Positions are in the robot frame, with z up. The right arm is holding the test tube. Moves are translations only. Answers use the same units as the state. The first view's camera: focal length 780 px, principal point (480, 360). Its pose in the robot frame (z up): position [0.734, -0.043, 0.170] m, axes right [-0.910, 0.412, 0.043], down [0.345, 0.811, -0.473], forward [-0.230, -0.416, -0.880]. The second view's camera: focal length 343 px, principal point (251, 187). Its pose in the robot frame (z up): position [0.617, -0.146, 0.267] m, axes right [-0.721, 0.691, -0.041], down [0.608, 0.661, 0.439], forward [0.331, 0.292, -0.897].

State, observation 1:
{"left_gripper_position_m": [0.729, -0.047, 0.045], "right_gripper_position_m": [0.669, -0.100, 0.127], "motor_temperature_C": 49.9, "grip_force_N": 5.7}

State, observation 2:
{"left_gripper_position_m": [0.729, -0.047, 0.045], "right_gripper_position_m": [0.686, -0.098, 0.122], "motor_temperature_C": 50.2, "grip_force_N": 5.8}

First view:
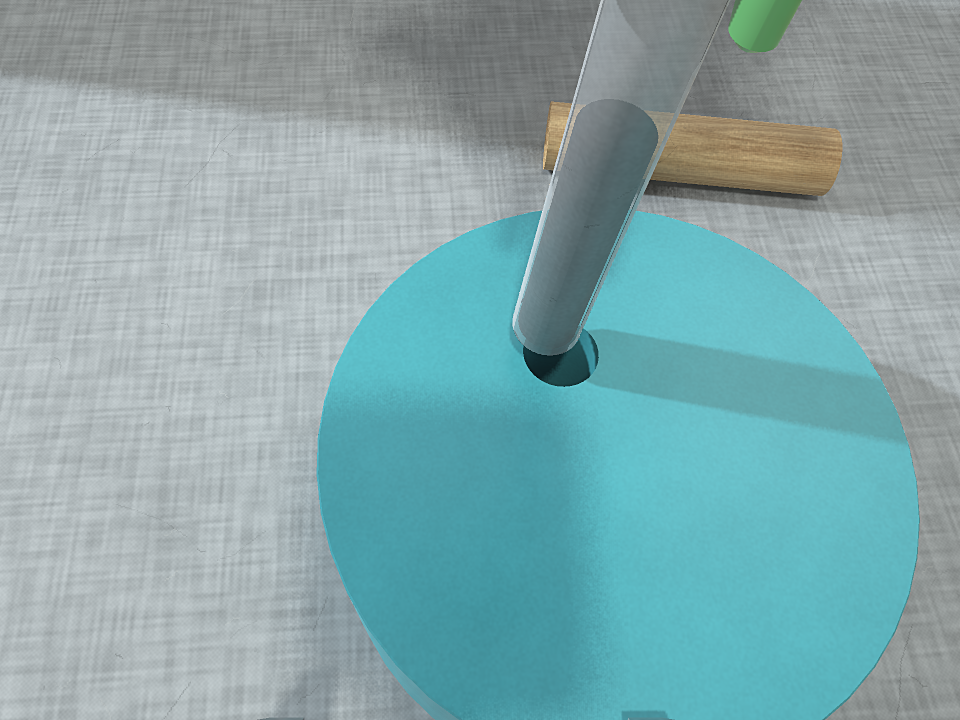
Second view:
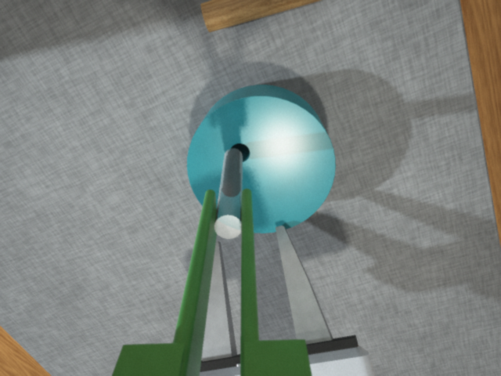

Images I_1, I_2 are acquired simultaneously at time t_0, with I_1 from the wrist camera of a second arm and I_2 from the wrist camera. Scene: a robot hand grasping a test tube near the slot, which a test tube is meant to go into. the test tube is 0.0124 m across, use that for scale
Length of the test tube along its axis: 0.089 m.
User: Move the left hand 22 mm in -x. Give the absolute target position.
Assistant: [0.707, -0.047, 0.045]
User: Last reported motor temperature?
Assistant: 50.2 C
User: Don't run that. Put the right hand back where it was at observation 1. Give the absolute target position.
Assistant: [0.669, -0.100, 0.127]
